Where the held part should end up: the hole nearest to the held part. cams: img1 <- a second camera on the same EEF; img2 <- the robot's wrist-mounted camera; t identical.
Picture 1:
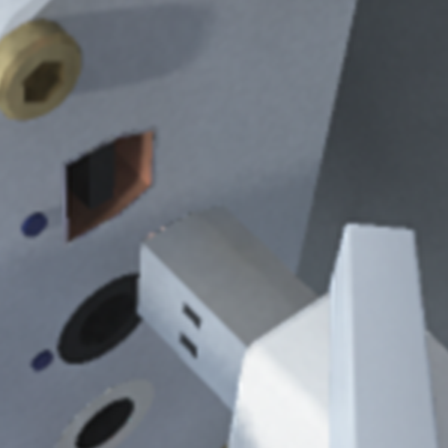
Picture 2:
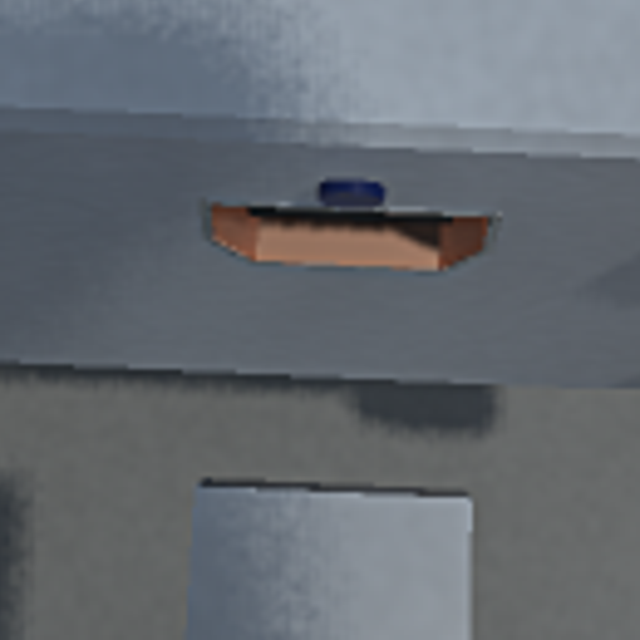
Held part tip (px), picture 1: [178, 251]
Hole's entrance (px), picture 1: [109, 181]
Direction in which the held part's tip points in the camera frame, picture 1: [-0.68, -0.68, 0.28]
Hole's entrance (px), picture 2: [348, 238]
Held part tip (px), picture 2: [332, 501]
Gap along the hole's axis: 7.7 mm
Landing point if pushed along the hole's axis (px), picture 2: [343, 238]
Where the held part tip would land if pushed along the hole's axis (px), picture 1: [110, 182]
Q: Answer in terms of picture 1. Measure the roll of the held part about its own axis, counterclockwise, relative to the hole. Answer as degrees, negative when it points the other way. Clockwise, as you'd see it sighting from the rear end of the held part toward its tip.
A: 0
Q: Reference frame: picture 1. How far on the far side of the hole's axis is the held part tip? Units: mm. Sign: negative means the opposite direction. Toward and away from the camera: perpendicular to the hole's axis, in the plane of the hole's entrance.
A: 0.2
